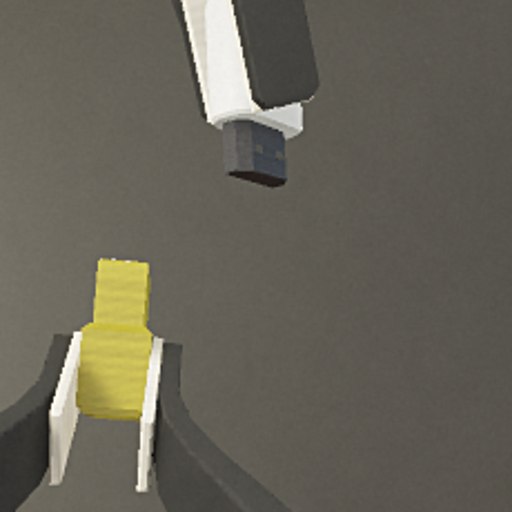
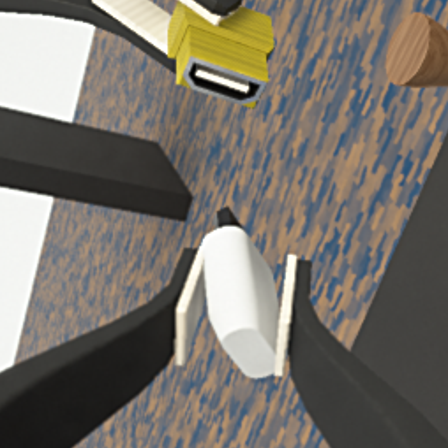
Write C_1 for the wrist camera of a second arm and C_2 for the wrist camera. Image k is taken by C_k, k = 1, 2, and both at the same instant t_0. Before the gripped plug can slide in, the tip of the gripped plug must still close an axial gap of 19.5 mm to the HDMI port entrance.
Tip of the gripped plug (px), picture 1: (259,179)
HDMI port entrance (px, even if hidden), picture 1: (125,270)
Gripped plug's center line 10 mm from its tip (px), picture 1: (256,122)
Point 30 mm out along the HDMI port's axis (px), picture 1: (140,90)
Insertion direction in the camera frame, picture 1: [-0.08, 0.99, -0.07]
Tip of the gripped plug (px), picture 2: (233,232)
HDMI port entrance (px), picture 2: (222,83)
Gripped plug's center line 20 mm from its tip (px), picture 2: (243,296)
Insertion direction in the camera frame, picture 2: [-0.07, -0.78, 0.62]
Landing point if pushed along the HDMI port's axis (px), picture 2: (230,171)
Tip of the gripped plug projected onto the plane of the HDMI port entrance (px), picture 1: (251,290)
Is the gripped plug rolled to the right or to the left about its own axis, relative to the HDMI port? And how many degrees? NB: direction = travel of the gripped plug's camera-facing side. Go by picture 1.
41 degrees left
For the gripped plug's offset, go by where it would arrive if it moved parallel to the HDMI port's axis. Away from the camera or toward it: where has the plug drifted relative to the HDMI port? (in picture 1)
Away from it
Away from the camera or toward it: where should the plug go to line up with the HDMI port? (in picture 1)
Toward it
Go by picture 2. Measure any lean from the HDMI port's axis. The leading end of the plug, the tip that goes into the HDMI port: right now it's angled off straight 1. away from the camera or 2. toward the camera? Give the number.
1
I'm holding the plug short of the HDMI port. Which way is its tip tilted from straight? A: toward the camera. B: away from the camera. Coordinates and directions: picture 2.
B
